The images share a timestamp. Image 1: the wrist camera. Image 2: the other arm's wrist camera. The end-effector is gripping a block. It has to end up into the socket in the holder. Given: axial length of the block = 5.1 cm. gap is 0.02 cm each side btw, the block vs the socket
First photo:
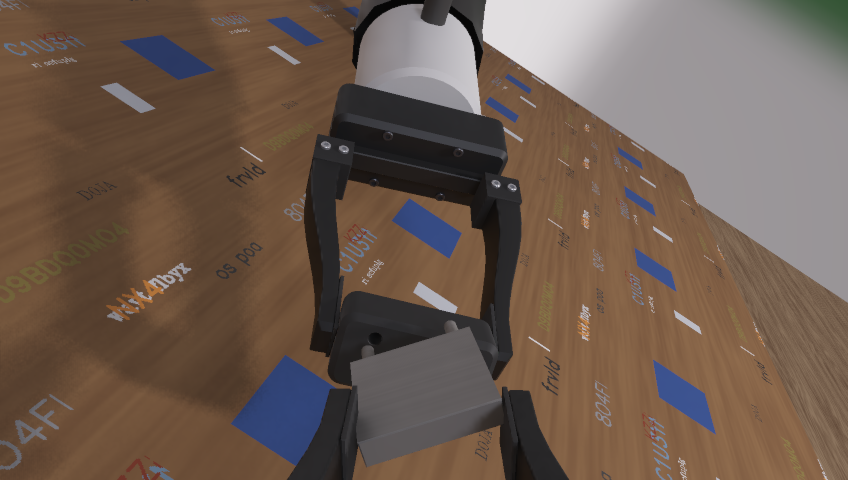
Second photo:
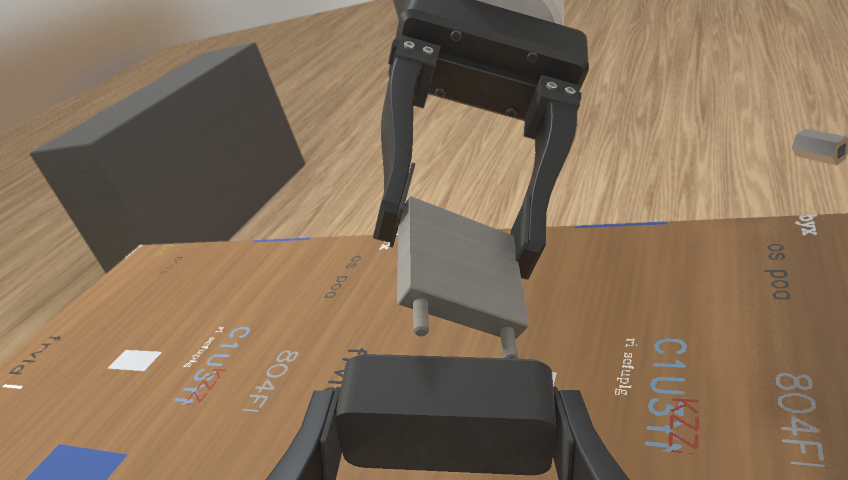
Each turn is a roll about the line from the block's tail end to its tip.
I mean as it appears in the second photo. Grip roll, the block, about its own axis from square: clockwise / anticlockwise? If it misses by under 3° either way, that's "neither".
Clockwise
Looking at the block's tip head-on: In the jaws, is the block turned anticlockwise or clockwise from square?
Clockwise
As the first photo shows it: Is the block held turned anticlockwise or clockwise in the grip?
Anticlockwise
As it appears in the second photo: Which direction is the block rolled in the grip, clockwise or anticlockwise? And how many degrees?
14° clockwise
